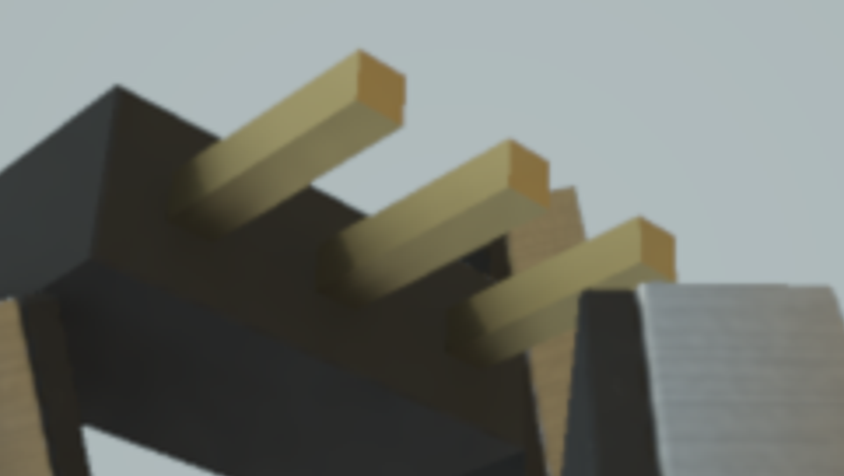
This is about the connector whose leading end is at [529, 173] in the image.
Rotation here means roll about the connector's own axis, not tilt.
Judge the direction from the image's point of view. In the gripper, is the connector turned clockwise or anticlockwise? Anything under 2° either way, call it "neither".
Clockwise
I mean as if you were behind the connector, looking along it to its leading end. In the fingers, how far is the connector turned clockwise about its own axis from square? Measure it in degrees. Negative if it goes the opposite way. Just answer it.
-31
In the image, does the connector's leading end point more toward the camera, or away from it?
Toward
